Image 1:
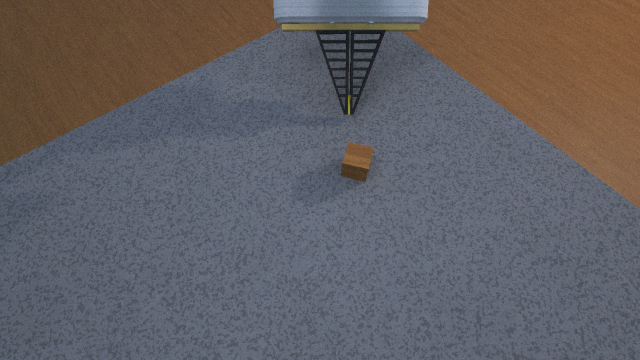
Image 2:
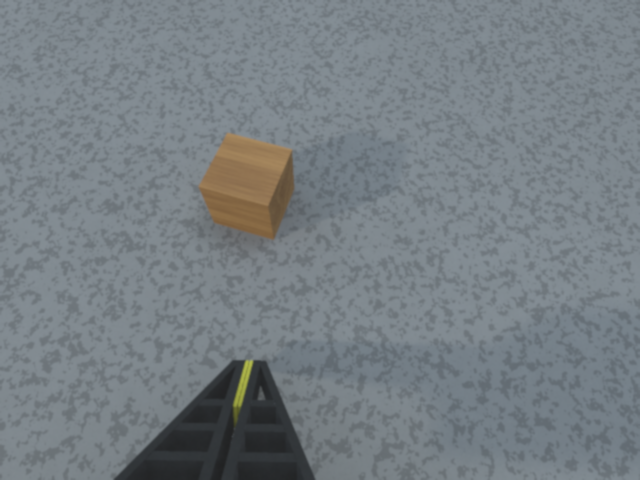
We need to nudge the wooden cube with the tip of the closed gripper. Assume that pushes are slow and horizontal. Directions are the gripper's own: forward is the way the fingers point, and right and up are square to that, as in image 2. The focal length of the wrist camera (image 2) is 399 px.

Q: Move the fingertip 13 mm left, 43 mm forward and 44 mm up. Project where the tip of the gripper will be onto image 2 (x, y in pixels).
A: [229, 191]

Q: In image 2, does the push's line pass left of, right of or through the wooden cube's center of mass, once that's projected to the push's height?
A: Left of it

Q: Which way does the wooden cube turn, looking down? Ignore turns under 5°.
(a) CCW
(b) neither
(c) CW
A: c

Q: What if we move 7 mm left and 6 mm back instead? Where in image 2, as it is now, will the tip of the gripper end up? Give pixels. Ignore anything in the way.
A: [220, 382]

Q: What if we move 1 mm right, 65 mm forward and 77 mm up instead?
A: [273, 96]
